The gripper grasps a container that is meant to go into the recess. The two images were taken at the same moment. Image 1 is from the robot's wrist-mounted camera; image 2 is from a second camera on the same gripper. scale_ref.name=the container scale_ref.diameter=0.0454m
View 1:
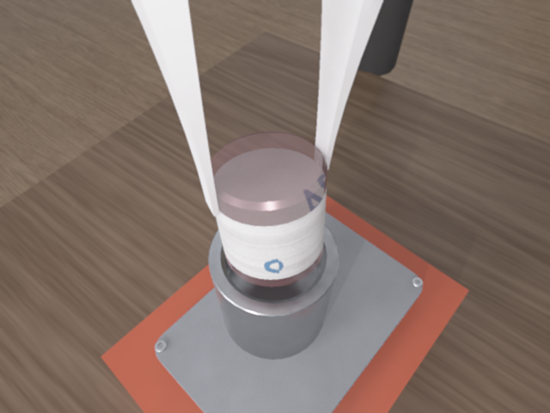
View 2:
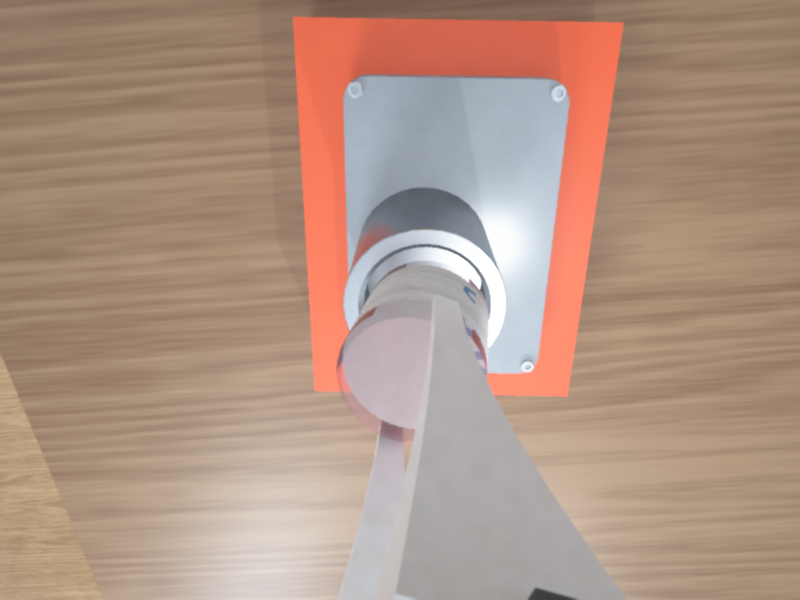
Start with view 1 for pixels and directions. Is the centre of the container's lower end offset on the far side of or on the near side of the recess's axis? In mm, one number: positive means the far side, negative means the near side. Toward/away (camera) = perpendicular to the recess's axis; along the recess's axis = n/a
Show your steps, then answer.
View 1: leading end at x=274, y=247, recess at x=273, y=253
View 2: leading end at x=427, y=317, recess at x=424, y=307
Let g be the gap along the axis, d the offset away from view 1's camera, and s the offset to the right in view 1
s ≈ 0.3 mm
In view 1 it looks 2.6 mm out along the axis: 0.51 g + 0.86 d = 2.6
In view 2 it looks 3.7 mm out along the axis: 0.42 g - 0.7 d - 0.58 s = 3.7
Solving: g = 7.2 mm, d = -1.2 mm
So: -1.2

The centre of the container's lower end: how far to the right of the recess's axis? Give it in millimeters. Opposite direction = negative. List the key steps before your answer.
Leading end at x=274, y=247, recess at x=273, y=253
Gap along the axis ≈ 7.2 mm
Pushed straight in, it lands at x=274, y=255
Its miss has a component of 0.6 px right
Scale that way ≈ 2.08 px/mm
Offset = 0.6 / 2.08 = 0.3 mm
So: 0.3

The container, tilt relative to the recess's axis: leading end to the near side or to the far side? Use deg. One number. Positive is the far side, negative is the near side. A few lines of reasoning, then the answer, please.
Leading end at x=274, y=247
30 mm back along its center line: x=269, y=201
If it were straight, that would be at x=274, y=208
The difference has a component of 7.2 px to the far side
At about 1.94 px/mm, that's 7.2 / 1.94 = 3.7 mm
Its rear end leans asin(3.7 / 30) = 7° that way, so its leading end points to the near side
So: -7

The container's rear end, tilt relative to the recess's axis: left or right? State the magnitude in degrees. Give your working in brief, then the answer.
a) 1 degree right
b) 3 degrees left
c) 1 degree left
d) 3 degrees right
Leading end at x=274, y=247
30 mm back along its center line: x=269, y=201
If it were straight, that would be at x=274, y=208
The difference has a component of 4.3 px left
At about 2.46 px/mm, that's 4.3 / 2.46 = 1.7 mm
Its rear end leans asin(1.7 / 30) = 3° that way, so its leading end points right
So: b
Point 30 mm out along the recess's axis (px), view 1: x=273, y=216
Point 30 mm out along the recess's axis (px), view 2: x=425, y=344
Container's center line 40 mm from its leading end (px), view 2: x=413, y=366
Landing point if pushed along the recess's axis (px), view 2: x=427, y=309

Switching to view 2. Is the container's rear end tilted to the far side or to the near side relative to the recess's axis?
Near side

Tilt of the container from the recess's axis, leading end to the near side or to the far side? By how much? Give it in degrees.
Far side, 3 degrees
